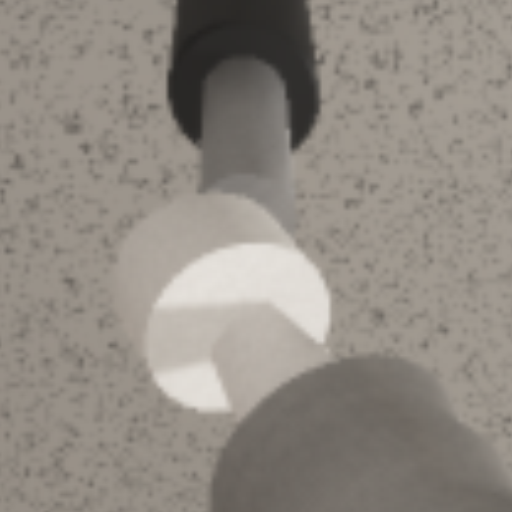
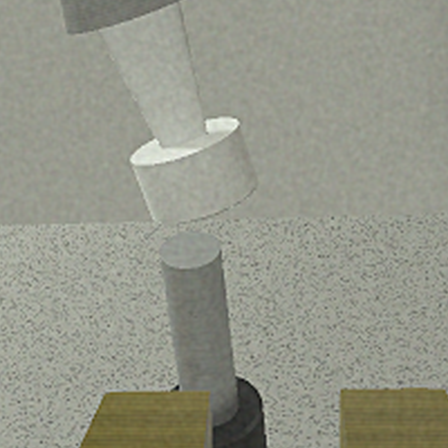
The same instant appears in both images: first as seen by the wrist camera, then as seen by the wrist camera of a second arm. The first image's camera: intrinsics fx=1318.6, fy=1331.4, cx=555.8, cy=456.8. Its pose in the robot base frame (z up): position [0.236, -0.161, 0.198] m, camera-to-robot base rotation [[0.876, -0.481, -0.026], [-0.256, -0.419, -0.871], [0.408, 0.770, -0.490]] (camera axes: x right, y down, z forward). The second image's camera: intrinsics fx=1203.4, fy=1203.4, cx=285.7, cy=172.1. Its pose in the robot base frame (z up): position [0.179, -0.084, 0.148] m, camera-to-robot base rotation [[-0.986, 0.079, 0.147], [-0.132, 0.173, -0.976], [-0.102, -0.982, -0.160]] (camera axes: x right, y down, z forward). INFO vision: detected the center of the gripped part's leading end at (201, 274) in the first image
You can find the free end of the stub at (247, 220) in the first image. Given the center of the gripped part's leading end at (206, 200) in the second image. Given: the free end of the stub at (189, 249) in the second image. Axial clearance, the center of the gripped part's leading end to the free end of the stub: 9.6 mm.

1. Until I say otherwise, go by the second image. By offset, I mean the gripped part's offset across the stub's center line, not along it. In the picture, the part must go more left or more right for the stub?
More left
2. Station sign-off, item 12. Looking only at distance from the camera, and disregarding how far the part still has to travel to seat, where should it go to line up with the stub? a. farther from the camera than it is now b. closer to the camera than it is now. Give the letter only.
a
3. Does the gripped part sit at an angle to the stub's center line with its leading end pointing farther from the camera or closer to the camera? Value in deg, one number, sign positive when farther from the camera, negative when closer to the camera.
-17
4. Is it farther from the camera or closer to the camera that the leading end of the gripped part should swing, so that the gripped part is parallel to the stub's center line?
Farther
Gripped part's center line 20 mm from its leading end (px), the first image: (294, 406)
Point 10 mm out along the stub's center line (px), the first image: (248, 272)
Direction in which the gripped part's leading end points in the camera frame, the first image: [-0.52, -0.58, 0.63]
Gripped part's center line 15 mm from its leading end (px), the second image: (169, 100)
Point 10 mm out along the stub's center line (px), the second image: (182, 192)
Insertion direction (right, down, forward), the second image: [0.06, 0.83, 0.55]
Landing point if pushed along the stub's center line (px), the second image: (213, 255)
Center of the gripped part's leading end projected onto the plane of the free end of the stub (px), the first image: (203, 224)
